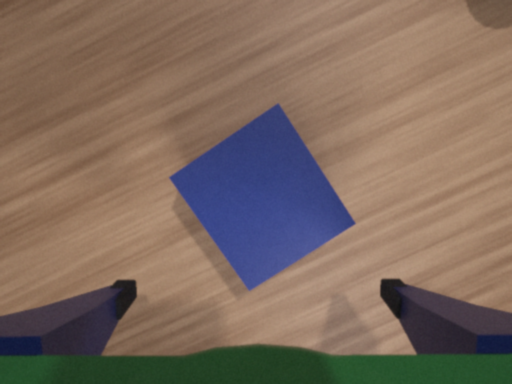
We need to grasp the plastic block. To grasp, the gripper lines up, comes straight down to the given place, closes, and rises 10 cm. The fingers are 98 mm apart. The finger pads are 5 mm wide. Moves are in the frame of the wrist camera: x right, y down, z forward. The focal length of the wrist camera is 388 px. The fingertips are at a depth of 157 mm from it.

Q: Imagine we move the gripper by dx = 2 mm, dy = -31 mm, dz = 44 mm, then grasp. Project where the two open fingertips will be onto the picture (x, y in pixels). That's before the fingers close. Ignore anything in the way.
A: [167, 207] and [356, 206]

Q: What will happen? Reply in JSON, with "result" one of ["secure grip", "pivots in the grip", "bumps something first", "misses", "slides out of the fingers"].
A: {"result": "secure grip"}
